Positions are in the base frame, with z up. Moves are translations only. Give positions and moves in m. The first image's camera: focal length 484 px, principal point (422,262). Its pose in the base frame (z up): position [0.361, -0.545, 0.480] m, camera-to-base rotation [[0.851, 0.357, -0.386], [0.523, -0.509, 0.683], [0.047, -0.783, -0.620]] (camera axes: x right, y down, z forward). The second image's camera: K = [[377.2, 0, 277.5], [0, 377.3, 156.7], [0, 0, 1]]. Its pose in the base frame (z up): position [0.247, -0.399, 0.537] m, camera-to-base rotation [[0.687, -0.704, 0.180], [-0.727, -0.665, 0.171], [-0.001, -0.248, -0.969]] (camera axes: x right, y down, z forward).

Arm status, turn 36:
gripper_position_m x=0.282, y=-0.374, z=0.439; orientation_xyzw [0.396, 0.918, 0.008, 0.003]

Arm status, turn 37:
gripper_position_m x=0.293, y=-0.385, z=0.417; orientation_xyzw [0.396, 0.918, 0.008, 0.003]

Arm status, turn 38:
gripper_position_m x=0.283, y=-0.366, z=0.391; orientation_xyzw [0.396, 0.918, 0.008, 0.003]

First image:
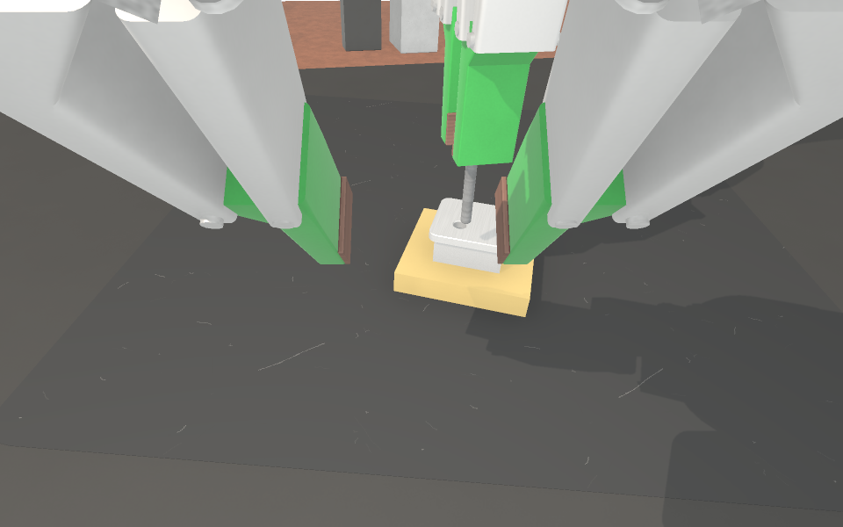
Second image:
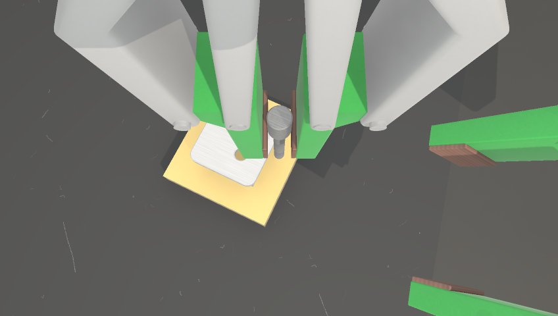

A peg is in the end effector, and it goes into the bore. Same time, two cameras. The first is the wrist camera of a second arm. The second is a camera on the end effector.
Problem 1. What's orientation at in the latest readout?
[0.396, 0.918, 0.008, 0.003]
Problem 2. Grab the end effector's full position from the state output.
x=0.283, y=-0.366, z=0.391
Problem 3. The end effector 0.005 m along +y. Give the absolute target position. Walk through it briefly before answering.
Now at x=0.283, y=-0.366, z=0.391
Move by x=0.000, y=0.005, z=0.000
x: 0.283 + 0.000 = 0.283
y: -0.366 + 0.005 = -0.361
z: 0.391 + 0.000 = 0.391
Answer: x=0.283, y=-0.361, z=0.391
